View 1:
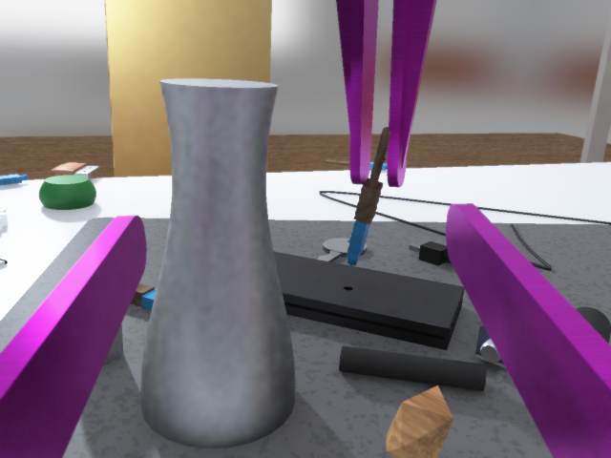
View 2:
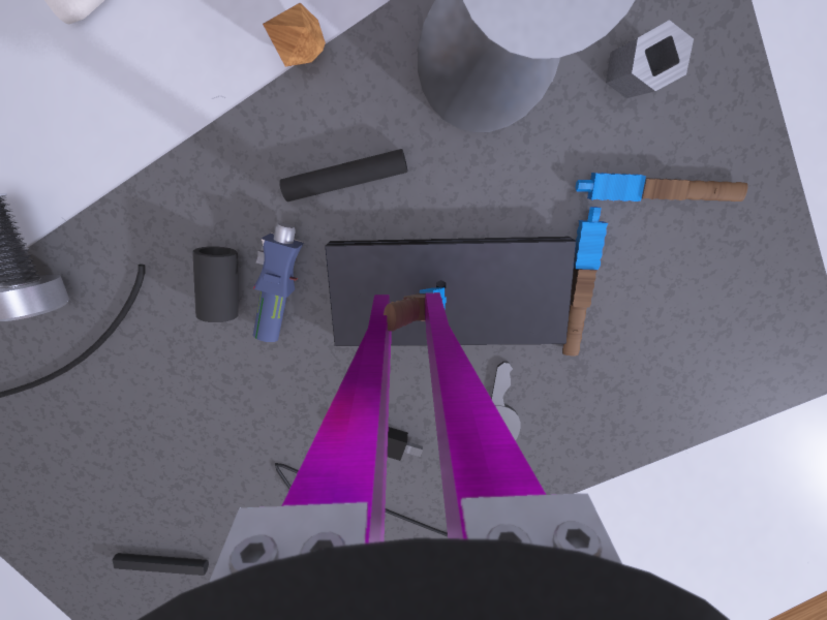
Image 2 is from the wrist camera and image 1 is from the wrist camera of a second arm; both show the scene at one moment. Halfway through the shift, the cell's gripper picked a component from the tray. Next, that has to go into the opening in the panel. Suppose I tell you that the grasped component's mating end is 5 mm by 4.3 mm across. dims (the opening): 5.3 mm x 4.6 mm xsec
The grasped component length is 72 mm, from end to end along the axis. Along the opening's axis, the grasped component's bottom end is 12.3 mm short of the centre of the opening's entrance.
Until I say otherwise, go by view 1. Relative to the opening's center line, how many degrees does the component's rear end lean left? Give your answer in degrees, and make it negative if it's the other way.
-8.0

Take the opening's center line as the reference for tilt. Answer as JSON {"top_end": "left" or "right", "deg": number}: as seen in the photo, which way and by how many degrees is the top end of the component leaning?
{"top_end": "right", "deg": 8.0}

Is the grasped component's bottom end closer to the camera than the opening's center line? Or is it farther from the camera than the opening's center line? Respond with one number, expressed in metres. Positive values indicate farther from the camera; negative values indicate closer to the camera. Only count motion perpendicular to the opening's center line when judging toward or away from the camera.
0.0027

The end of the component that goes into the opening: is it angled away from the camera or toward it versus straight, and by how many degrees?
Away from the camera, 17.7°

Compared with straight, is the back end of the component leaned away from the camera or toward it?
Toward the camera
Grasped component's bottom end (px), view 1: (352, 263)
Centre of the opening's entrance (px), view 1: (348, 288)
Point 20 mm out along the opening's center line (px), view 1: (351, 249)
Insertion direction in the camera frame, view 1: [-0.05, 0.95, 0.30]
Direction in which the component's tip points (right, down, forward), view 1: [-0.15, 0.80, 0.58]
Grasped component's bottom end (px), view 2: (441, 299)
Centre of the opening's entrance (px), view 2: (441, 285)
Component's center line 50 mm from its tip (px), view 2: (410, 310)
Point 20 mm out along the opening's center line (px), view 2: (442, 299)
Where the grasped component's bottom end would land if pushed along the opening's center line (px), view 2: (440, 291)
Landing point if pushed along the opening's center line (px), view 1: (350, 286)

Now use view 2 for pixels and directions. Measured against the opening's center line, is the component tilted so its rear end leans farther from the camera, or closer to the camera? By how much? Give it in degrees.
Closer, 15.6 deg

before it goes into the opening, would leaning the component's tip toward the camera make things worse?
no
